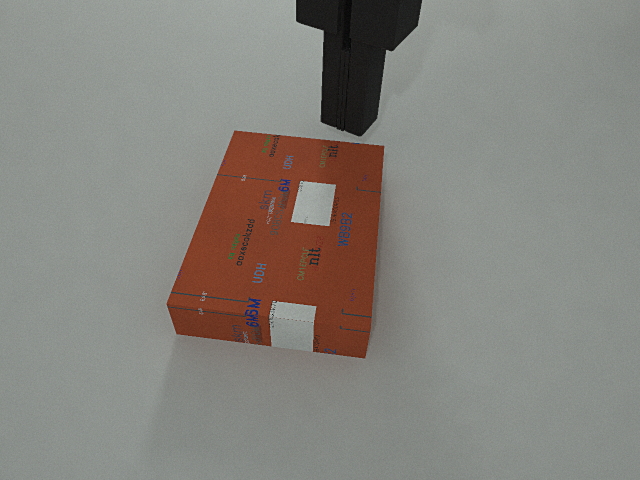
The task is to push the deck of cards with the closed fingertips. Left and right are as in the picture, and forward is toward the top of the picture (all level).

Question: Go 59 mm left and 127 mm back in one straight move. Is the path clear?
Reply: No.
